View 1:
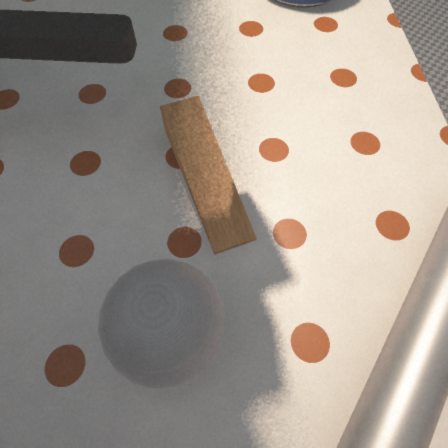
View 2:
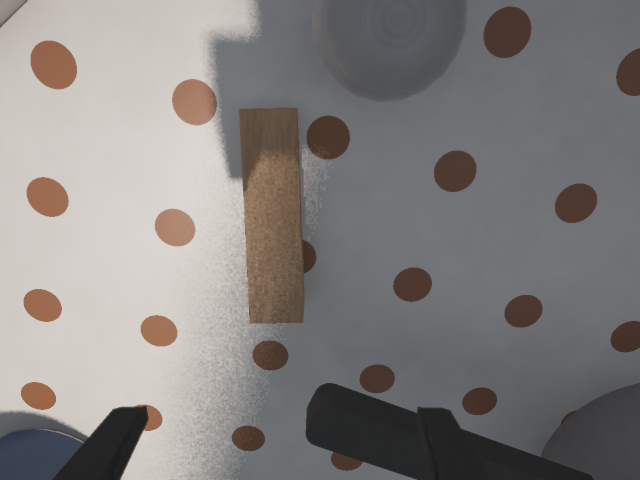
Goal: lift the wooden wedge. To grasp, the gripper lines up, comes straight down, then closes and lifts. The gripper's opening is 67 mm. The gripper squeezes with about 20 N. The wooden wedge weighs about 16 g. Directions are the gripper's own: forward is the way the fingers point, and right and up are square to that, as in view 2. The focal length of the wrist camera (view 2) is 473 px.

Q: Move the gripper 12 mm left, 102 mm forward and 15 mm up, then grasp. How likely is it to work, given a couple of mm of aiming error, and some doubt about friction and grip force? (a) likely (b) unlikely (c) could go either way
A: c

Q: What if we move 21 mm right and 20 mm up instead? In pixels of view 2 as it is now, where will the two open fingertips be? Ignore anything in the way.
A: (224, 345) and (511, 346)

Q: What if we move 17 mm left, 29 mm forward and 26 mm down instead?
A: (136, 410) and (341, 411)
